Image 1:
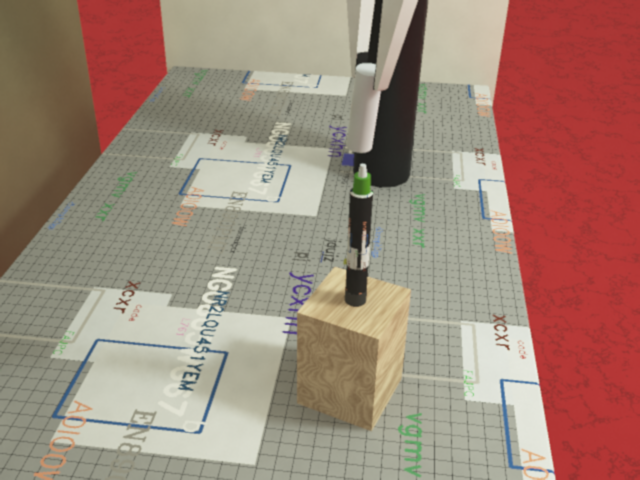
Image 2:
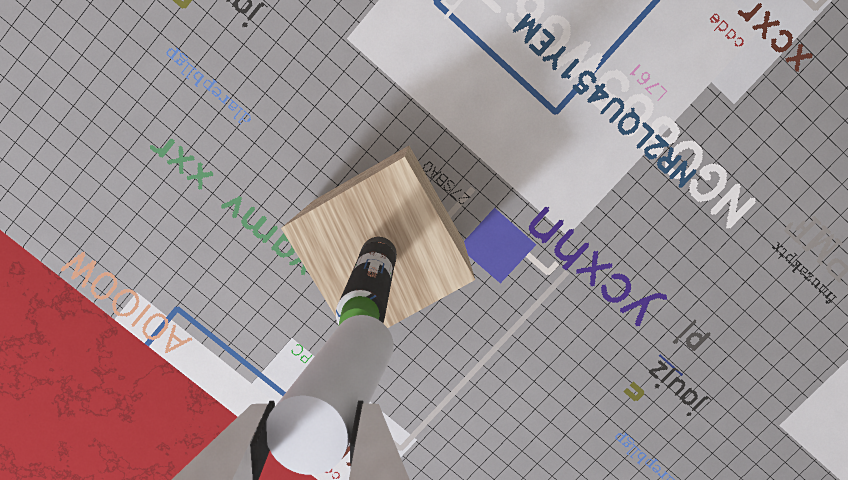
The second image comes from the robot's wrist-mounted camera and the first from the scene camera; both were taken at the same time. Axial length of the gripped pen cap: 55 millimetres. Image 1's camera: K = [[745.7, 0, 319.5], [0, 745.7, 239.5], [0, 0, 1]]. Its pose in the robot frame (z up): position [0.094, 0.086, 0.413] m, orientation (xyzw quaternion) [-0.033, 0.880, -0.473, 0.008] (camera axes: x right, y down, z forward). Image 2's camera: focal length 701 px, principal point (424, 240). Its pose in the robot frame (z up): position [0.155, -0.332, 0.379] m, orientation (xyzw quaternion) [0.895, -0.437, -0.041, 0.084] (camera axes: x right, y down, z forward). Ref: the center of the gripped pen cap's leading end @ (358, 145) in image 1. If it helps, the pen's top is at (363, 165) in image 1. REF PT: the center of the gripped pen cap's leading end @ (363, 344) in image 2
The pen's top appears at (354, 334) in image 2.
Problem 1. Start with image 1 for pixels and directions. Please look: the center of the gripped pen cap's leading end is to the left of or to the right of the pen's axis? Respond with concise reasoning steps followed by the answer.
Leading end at (358, 145), pen at (363, 165)
Gap along the axis ≈ 12.8 mm
Pushed straight on, it lands at (357, 163)
Its miss has a component of 5.1 px to the left
Scale that way ≈ 1.5 px/mm
Offset = 5.1 / 1.5 = 3.4 mm
Answer: left

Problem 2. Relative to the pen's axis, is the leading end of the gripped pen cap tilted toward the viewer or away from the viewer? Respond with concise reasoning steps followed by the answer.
Leading end at (358, 145)
50 mm back along its center line: (368, 77)
If it were straight, that would be at (362, 73)
The difference has a component of 2.9 px toward the viewer
At about 0.59 px/mm, that's 2.9 / 0.59 = 4.9 mm
Its back end leans asin(4.9 / 50) = 6° that way, so its leading end points away from the viewer
Answer: away

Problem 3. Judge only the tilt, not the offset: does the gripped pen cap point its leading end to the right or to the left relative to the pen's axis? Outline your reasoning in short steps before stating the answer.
Leading end at (358, 145)
50 mm back along its center line: (368, 77)
If it were straight, that would be at (362, 73)
The difference has a component of 6.4 px to the right
At about 1.62 px/mm, that's 6.4 / 1.62 = 4.0 mm
Its back end leans asin(4.0 / 50) = 5° that way, so its leading end points to the left
Answer: left

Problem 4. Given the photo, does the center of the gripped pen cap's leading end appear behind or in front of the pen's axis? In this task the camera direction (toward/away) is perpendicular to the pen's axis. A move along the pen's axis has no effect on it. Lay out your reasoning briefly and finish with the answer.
Image 1: leading end at (358, 145), pen at (363, 165)
Image 2: leading end at (363, 344), pen at (354, 334)
Let g be the gap along the axis, d the offset away from image 1's camera, and s the offset to the right in image 1
s ≈ -3.4 mm
In image 1 it looks 12.3 mm out along the axis: 0.89 g + 0.46 d = 12.3
In image 2 it looks 3.3 mm across the axis (right is positive): 0.93 d - 0.36 s = 3.3
Solving: g = 12.7 mm, d = 2.2 mm
Answer: behind
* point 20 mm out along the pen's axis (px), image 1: (364, 137)
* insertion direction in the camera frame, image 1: [-0.02, 0.83, 0.55]
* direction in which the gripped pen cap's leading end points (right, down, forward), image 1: [-0.09, 0.77, 0.63]
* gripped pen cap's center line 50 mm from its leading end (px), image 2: (313, 424)
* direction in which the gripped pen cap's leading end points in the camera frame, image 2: [0.13, -0.19, 0.97]
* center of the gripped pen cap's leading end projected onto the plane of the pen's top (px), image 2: (367, 329)

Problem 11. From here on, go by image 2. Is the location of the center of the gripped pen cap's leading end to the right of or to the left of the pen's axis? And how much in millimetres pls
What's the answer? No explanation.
right, 3.3 mm

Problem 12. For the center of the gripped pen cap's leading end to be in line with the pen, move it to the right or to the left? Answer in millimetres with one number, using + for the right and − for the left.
-3.3

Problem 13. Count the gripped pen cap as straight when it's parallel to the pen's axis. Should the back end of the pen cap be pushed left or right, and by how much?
Right, 7°
